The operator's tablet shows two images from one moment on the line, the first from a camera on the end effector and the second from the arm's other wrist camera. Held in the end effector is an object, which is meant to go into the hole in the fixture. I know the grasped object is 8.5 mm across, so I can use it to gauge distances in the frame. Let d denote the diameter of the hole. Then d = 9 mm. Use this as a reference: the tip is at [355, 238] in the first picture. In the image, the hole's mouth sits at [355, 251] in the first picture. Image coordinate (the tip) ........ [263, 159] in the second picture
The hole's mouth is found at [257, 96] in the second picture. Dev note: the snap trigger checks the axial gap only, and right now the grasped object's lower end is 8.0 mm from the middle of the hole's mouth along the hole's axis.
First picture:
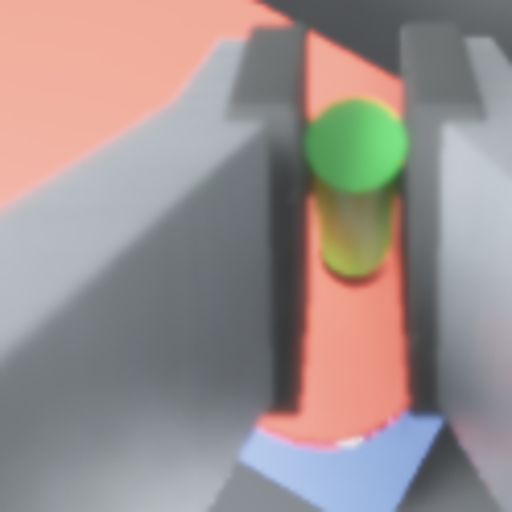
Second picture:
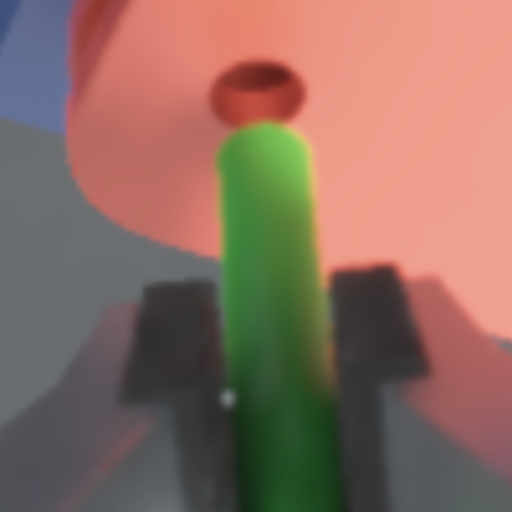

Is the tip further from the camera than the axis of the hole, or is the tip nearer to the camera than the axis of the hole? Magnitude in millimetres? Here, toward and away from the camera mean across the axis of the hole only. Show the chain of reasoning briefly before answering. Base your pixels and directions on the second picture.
Tip at [263, 159], hole at [257, 96]
Gap along the axis ≈ 8.0 mm
Pushed straight in, it lands at [258, 96]
Its miss has a component of 0.1 px further from the camera
Scale that way ≈ 8.23 px/mm
Offset = 0.1 / 8.23 = 0.0 mm
=> 0.0 mm
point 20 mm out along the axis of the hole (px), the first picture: [356, 216]
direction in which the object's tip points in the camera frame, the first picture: [0.00, 0.27, 0.96]
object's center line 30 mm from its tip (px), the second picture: [285, 433]
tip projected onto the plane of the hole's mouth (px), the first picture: [355, 251]
